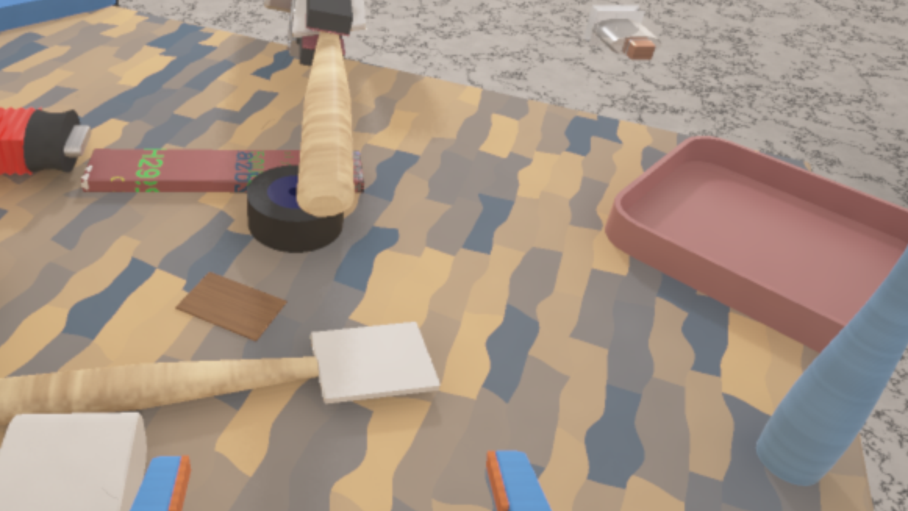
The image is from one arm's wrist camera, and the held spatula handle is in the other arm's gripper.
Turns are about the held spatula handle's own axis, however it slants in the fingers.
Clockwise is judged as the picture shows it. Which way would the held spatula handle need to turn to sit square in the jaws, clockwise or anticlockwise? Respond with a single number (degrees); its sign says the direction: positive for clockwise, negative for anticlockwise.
19
